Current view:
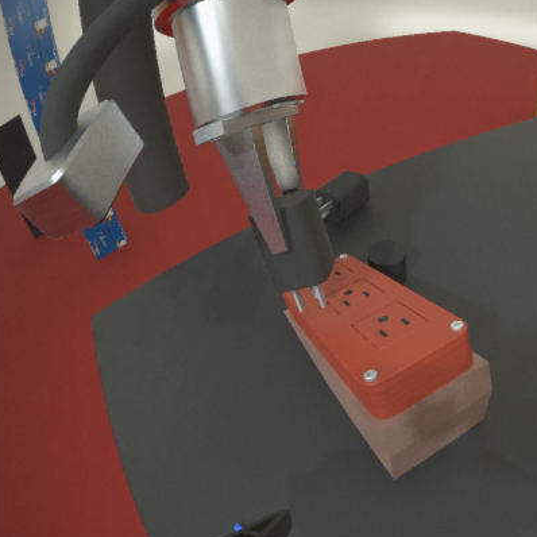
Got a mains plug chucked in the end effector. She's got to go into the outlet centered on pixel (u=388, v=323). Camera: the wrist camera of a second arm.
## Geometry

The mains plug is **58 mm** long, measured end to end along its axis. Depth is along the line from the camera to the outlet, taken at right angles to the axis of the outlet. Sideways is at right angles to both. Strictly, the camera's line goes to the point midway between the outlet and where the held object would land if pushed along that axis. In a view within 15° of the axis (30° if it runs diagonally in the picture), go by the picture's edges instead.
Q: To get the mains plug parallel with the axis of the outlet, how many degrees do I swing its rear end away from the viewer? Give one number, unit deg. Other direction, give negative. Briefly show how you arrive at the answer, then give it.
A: If it were straight, the mains plug would be seen about 65° from end-on
It's seen about 65° from end-on
Its rear end leans 65 - 65 = 0°
Answer: 0
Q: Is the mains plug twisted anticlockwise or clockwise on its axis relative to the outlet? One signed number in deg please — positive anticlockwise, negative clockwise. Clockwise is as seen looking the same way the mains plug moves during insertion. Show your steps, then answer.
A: Across its tip, its midline runs from [304, 304] to [327, 299]
Matched to the outlet, that would run from [304, 307] to [327, 296]
So it's rolled about 34° clockwise
Answer: -34
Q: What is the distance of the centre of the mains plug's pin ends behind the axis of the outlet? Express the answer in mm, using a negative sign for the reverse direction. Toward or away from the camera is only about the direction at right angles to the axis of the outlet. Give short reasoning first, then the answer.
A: Tip at [315, 302], outlet at [388, 323]
Gap along the axis ≈ 8.9 mm
Pushed straight in, it lands at [321, 315]
Its miss has a component of 29.5 px away from the viewer
Scale that way ≈ 0.95 px/mm
Offset = 29.5 / 0.95 = 31.1 mm
Answer: 31.1
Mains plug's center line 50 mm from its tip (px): [285, 216]
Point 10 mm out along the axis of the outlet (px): [383, 306]
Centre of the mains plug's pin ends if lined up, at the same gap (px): [384, 308]
